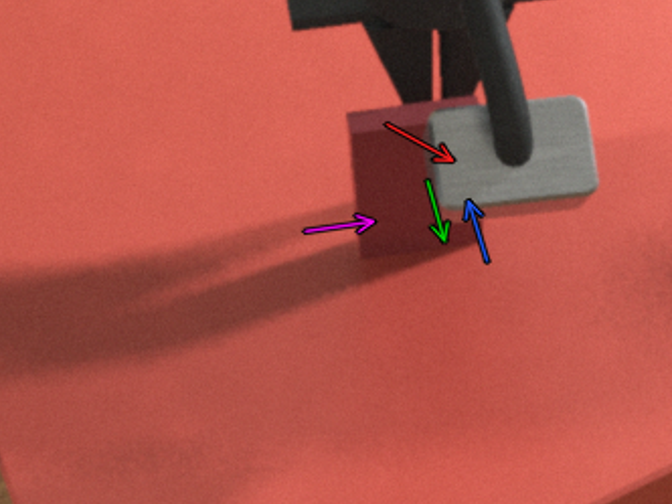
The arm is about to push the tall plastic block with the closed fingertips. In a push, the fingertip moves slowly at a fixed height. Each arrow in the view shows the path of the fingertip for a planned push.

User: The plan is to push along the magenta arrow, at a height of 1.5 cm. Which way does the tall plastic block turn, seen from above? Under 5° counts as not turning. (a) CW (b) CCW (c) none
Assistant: c

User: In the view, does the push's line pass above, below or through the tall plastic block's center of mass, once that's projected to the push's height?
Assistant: Through it

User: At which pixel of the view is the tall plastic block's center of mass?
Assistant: (417, 180)

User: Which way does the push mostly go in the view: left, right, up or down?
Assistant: right

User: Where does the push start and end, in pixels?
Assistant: From (305, 231) to (373, 221)
